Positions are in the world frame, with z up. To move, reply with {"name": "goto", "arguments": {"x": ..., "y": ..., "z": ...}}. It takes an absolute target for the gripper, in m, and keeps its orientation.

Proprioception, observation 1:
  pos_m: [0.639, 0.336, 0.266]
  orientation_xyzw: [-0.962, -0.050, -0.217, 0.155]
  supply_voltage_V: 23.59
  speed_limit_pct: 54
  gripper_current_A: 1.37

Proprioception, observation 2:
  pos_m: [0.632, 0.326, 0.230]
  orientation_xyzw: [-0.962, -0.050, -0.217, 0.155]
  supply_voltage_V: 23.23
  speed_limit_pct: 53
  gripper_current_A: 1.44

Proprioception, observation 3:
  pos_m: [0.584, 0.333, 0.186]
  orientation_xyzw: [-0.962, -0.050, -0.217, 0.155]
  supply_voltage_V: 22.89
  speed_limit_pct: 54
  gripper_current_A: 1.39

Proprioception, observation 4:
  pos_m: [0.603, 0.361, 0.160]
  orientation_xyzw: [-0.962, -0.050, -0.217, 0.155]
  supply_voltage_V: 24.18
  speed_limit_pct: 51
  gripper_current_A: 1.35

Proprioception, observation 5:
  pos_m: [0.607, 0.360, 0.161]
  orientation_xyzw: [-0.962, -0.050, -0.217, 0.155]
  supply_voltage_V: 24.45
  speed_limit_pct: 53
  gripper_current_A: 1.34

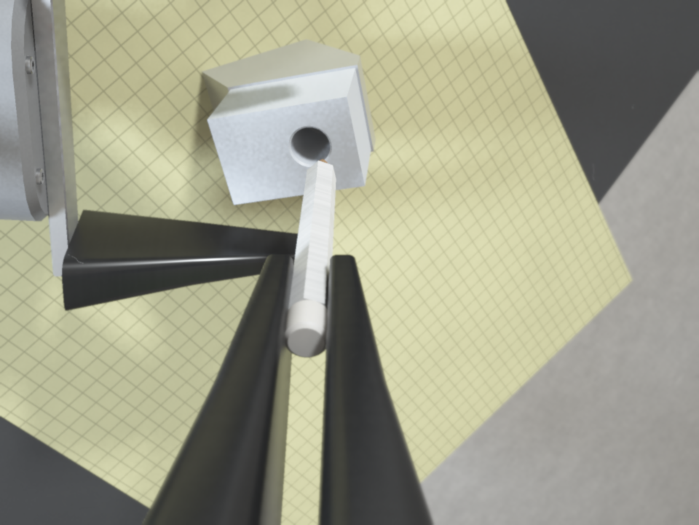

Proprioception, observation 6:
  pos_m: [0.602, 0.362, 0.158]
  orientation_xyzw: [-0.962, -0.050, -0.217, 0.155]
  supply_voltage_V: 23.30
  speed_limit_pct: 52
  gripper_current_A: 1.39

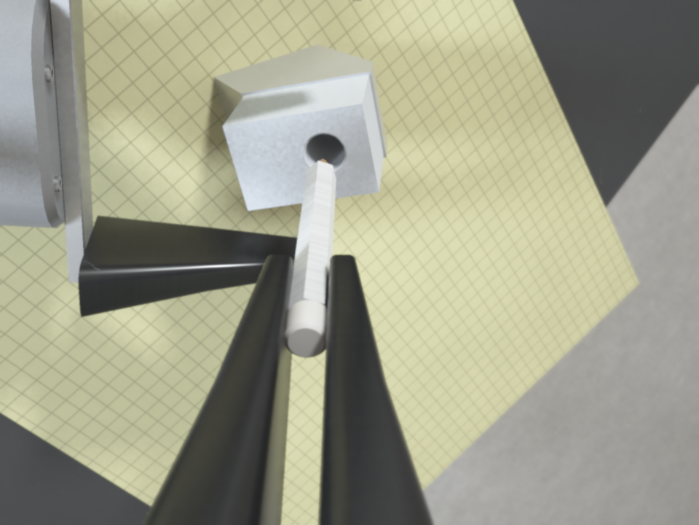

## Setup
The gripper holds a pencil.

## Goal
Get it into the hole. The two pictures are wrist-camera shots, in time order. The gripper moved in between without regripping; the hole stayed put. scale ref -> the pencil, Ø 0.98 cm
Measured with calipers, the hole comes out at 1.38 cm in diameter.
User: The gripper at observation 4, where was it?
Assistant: [0.603, 0.361, 0.160]
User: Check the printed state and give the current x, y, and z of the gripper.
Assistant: [0.602, 0.362, 0.158]
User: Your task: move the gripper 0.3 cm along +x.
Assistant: {"name": "goto", "arguments": {"x": 0.605, "y": 0.362, "z": 0.158}}
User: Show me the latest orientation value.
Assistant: [-0.962, -0.050, -0.217, 0.155]
